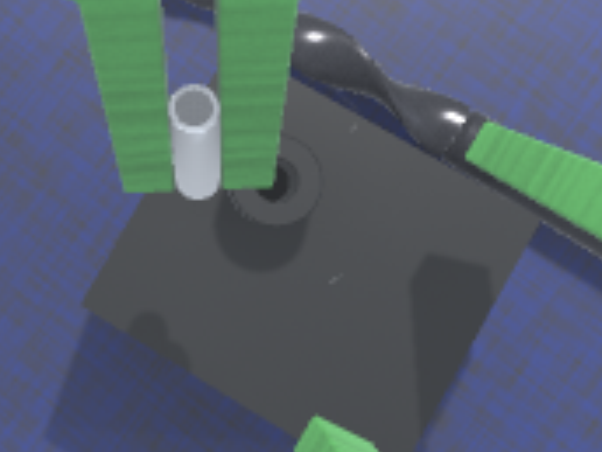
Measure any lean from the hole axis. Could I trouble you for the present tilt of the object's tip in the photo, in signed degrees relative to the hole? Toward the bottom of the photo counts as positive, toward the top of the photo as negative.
+15°
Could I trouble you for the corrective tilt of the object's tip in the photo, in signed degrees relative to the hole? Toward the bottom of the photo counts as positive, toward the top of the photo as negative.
-15°
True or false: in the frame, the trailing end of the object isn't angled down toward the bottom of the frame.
True
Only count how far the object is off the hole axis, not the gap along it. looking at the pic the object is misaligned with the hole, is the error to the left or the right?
to the left
